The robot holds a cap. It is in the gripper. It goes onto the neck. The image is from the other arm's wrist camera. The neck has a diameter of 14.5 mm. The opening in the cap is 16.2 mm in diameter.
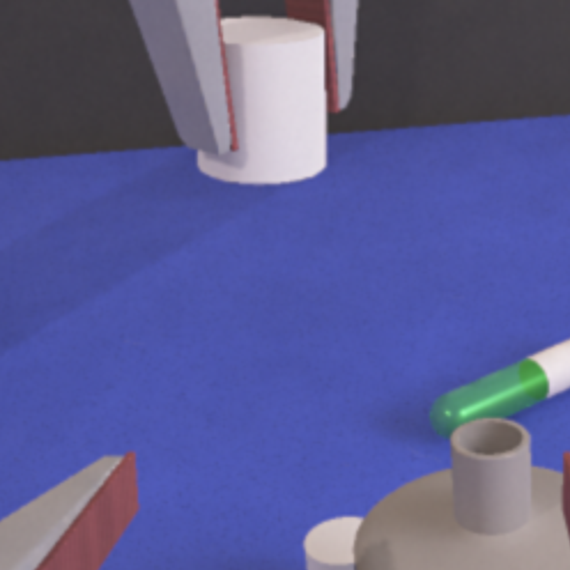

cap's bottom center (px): (262, 164)
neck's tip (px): (490, 437)
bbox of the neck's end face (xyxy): [450, 417, 530, 458]
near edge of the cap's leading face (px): (258, 185)
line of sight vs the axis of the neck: 59°
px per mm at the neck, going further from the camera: 2.9
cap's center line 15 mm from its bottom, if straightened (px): (251, 67)

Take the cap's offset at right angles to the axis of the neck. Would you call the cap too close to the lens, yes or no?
Yes

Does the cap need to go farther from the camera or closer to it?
Farther from the camera, by 6.5 mm.
